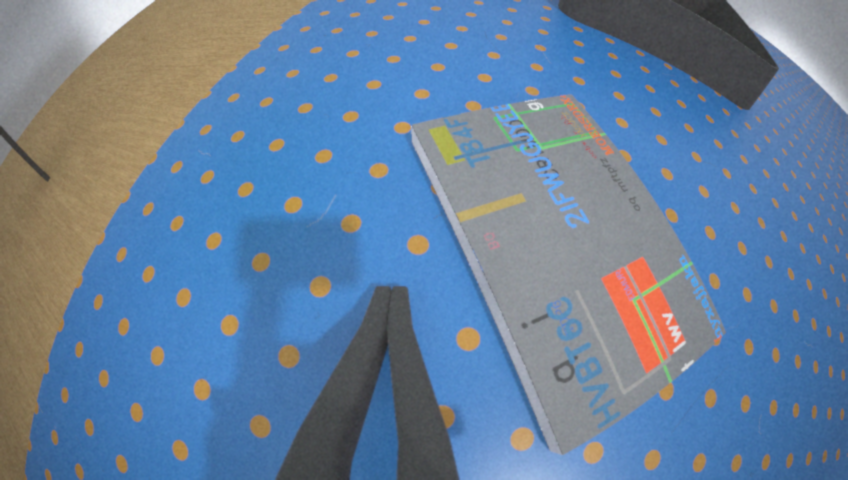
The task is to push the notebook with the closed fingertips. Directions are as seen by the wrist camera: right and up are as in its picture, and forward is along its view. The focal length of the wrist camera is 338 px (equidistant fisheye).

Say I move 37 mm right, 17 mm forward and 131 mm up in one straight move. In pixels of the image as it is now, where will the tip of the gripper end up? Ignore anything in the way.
(478, 9)

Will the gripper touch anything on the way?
No.

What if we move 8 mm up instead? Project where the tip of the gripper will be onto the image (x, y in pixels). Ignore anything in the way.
(391, 276)

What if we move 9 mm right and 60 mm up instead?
(418, 130)

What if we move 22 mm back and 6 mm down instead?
(385, 333)

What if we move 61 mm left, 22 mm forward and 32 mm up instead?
(262, 214)
